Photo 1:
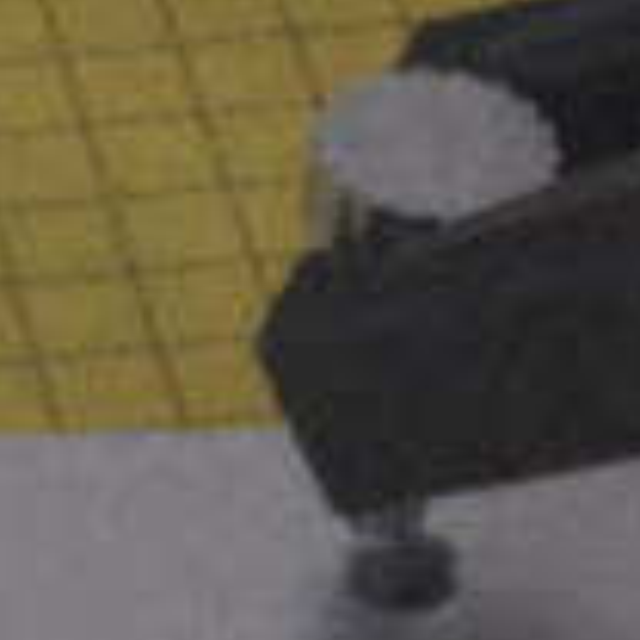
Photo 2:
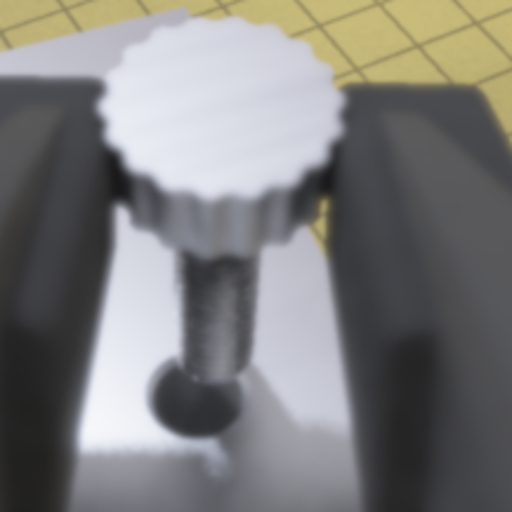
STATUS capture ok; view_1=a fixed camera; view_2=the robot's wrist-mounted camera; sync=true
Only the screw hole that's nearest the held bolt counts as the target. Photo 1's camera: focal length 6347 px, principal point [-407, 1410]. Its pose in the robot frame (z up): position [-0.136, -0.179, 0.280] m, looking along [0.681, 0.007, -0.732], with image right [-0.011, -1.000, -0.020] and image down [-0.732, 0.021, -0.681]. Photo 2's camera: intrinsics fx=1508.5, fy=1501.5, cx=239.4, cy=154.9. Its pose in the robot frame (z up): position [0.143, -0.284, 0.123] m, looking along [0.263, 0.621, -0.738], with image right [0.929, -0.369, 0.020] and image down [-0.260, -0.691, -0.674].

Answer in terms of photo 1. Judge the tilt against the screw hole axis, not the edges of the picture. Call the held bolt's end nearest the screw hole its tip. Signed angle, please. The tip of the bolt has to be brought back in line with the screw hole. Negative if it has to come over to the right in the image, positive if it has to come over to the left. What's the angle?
-3.1°
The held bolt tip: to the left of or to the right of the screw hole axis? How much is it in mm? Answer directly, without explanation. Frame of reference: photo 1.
1.8 mm left
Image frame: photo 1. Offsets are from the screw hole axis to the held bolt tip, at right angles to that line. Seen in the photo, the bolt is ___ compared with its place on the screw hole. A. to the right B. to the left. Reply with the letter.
B
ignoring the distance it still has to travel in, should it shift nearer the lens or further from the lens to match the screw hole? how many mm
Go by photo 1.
nearer the lens, 1.6 mm
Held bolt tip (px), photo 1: [376, 519]
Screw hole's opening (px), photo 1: [401, 570]
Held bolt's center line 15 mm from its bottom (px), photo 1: [407, 320]
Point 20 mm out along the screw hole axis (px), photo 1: [426, 303]
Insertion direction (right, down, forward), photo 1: [0.02, 0.68, 0.73]
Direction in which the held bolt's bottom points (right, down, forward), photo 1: [-0.03, 0.67, 0.74]
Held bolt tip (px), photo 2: [214, 350]
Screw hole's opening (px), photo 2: [198, 394]
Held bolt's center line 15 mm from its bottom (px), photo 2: [218, 229]
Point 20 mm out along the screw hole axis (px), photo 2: [198, 220]
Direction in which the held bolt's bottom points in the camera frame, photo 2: [-0.03, 0.63, 0.77]
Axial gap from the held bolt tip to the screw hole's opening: 2.5 mm
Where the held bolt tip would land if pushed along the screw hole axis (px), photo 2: [213, 370]
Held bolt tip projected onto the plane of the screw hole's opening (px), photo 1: [373, 552]
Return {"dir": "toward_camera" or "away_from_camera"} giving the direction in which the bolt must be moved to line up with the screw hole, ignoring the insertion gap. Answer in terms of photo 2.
{"dir": "toward_camera"}
